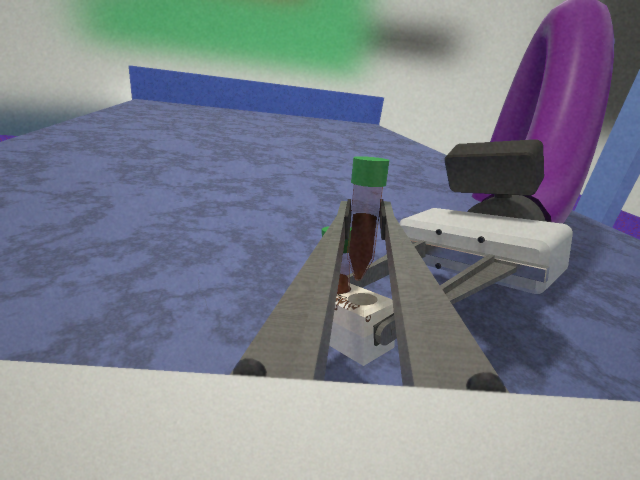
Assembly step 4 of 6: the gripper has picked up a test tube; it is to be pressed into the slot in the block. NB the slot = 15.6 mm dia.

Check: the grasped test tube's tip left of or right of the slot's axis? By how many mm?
Left, 2.5 mm

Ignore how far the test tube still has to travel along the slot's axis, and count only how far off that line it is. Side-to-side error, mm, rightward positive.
-2.5 mm

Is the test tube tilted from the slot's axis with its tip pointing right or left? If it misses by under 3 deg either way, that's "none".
Left

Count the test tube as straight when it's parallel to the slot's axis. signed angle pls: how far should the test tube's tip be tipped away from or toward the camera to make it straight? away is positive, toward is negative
-5°

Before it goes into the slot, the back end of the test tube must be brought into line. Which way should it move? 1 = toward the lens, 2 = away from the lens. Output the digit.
2

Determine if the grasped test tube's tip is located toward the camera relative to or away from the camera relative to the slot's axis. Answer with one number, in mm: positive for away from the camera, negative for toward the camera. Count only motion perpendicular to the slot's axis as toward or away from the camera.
1.6

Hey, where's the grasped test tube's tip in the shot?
(357, 279)

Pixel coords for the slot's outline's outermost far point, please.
(362, 293)

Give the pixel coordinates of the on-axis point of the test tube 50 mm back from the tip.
(368, 183)

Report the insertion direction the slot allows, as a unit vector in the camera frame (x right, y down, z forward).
[0.02, 0.97, 0.24]

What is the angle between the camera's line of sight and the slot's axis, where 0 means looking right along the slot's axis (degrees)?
66 deg

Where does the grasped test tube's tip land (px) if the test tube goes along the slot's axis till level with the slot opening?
(357, 297)
